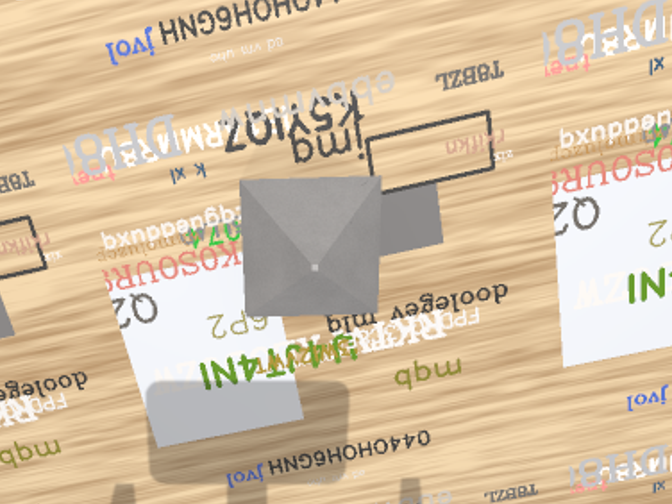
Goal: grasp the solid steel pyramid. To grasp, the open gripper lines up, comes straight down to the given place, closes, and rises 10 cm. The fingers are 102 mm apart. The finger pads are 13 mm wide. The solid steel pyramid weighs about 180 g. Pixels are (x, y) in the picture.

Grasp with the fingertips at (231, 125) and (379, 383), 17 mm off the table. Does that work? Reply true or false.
false
